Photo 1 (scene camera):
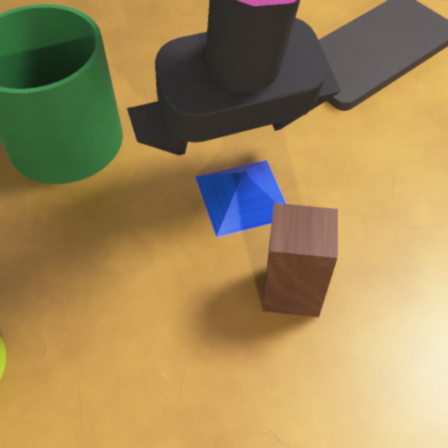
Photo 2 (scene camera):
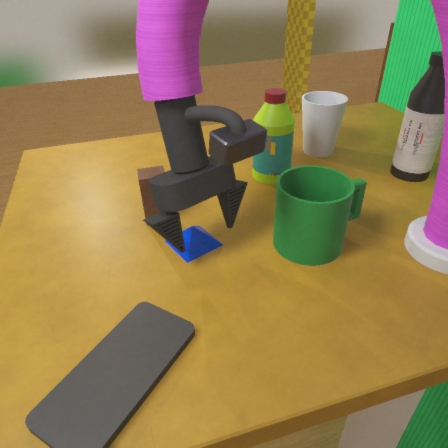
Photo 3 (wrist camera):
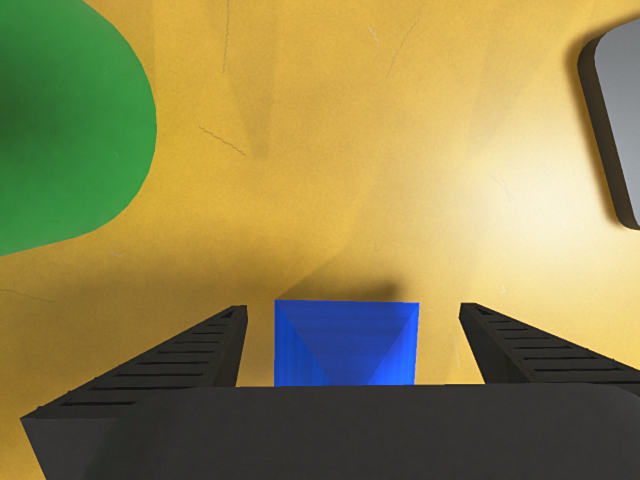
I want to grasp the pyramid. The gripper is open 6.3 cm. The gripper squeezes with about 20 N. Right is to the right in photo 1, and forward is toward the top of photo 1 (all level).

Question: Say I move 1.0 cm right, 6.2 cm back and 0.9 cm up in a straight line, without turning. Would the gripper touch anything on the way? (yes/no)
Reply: no
